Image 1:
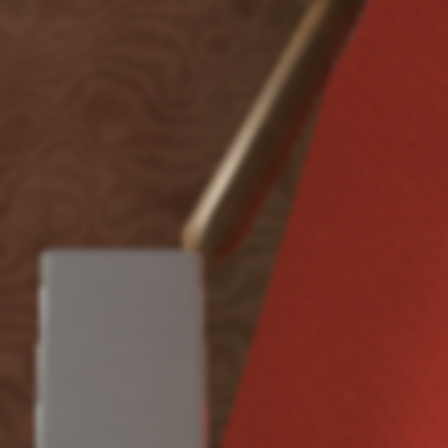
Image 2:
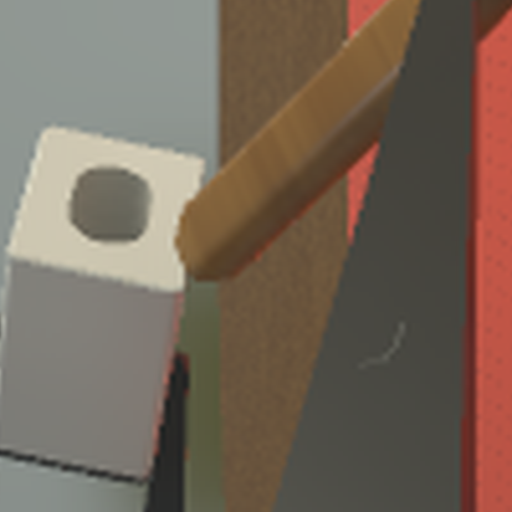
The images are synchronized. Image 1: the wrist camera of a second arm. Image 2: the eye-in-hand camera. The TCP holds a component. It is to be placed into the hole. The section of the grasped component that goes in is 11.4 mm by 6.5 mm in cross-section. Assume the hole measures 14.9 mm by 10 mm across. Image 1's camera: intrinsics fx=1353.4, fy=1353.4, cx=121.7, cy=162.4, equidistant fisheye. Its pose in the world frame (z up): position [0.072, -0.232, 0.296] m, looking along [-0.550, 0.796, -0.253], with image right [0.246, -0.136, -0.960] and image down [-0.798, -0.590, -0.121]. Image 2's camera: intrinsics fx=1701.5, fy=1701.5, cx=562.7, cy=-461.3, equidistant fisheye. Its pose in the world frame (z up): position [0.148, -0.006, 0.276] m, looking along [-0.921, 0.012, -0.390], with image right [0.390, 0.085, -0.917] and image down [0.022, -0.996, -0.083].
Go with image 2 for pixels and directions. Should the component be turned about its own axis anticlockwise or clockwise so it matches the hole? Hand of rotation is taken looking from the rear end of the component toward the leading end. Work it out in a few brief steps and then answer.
Across its leading end, its midline runs from (182,236) to (200,281)
Matched to the hole, that would run from (194,240) to (188,277)
So it's rolled about 30° anticlockwise
Answer: Clockwise

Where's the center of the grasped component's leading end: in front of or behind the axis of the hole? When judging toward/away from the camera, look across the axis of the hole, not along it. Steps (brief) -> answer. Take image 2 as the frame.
Image 2: leading end at (191,258), hole at (111,204)
Image 1: leading end at (200,258), hole at (122,296)
Let g be the gap along the axis, d the offset away from image 2's camera, and s the offset to the right in image 2
s ≈ 10.7 mm
In image 2 it looks -4.9 mm out along the axis: 0.75 g + 0.66 d - 0.02 s = -4.9
In image 1 it looks 5.3 mm out along the axis: 0.87 g - 0.5 d - 0.01 s = 5.3
Solving: g = 1.3 mm, d = -8.6 mm
Answer: In front

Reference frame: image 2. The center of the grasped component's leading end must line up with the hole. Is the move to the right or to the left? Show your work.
Leading end at (191,258), hole at (111,204)
Gap along the axis ≈ 1.3 mm
Pushed straight in, it lands at (189,266)
Its miss has a component of 88.3 px to the right
Scale that way ≈ 8.23 px/mm
Offset = 88.3 / 8.23 = 10.7 mm
Answer: Left

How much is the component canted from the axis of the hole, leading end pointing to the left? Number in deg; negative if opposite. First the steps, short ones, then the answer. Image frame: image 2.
Leading end at (191,258)
30 mm back along its center line: (345,109)
If it were straight, that would be at (230,64)
The difference has a component of 122.7 px to the right
At about 9.02 px/mm, that's 122.7 / 9.02 = 13.6 mm
Its rear end leans asin(13.6 / 30) = 27° that way, so its leading end points to the left
Answer: 27
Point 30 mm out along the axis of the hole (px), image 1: (122,128)
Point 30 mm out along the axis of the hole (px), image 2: (142,11)
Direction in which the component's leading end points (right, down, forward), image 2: [-0.66, 0.73, 0.17]
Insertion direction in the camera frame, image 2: [-0.25, 0.93, 0.28]
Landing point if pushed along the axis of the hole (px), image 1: (200,266)
